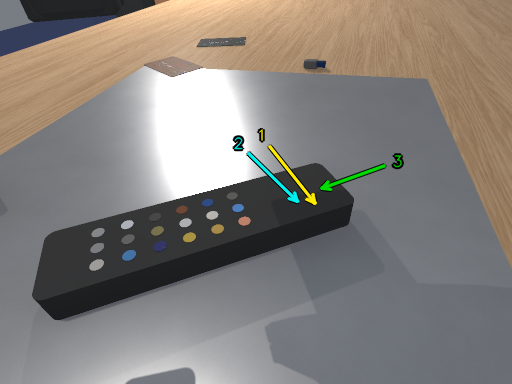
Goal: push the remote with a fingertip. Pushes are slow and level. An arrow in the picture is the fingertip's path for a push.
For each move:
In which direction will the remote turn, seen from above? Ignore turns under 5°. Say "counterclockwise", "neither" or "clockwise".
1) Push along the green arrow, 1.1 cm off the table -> neither
